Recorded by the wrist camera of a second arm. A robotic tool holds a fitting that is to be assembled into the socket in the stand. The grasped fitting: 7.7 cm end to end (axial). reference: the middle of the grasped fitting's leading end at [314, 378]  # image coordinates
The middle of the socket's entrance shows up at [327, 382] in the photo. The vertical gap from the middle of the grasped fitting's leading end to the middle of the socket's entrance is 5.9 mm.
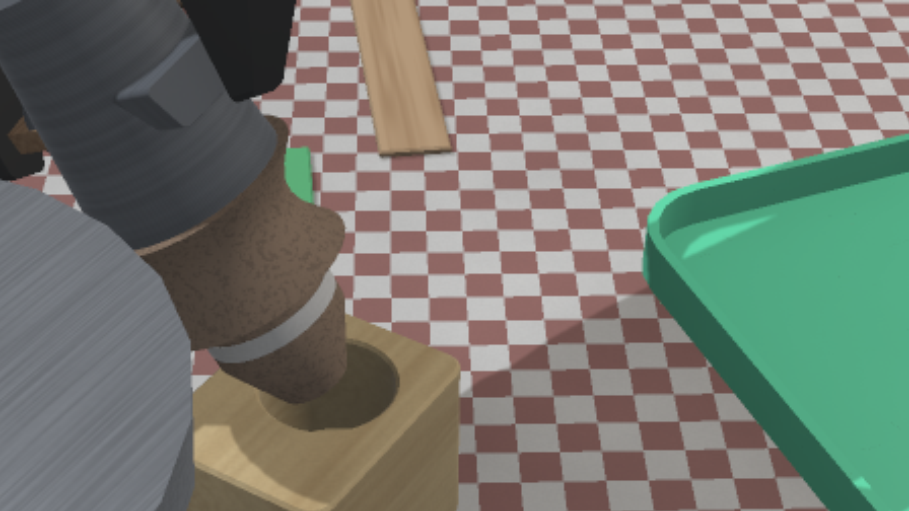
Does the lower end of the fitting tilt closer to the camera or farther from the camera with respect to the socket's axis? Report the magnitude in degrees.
closer, 8°

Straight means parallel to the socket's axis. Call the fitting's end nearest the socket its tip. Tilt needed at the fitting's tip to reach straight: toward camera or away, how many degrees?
Away, 8°

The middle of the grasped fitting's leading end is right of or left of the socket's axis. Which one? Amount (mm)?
left, 2.2 mm
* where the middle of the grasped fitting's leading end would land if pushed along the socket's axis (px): [316, 404]

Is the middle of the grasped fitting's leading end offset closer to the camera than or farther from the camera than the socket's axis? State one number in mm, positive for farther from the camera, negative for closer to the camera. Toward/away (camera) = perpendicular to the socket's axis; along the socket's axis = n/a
-5.4

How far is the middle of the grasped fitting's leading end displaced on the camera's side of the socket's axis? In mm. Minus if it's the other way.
5.4
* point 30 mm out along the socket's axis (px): [316, 242]
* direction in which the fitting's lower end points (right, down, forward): [0.43, 0.67, 0.61]
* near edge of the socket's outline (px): [331, 429]
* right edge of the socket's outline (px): [395, 378]

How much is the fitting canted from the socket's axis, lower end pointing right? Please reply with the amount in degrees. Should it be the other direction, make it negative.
25

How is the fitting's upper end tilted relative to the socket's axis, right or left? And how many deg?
left, 25°
